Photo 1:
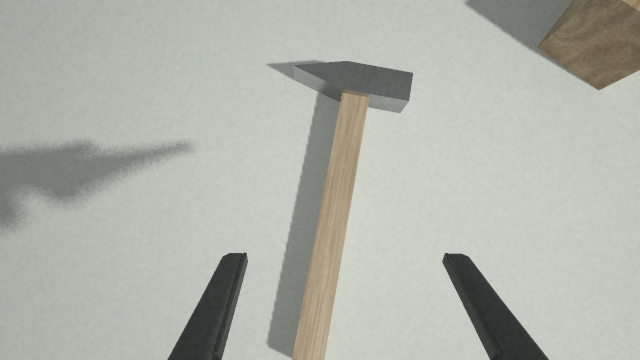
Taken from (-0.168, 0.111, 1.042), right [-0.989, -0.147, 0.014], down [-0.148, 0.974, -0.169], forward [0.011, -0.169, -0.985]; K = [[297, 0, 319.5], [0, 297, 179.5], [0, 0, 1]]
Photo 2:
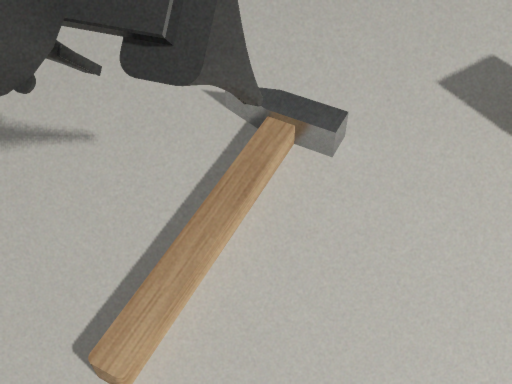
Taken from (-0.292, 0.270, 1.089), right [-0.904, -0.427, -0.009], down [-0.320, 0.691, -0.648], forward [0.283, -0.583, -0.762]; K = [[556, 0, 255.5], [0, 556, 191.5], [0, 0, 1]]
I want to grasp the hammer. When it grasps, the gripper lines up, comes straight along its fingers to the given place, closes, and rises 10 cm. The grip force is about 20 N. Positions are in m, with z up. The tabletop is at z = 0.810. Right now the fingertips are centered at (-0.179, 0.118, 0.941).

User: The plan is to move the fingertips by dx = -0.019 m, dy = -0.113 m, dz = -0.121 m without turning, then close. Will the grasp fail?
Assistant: No.
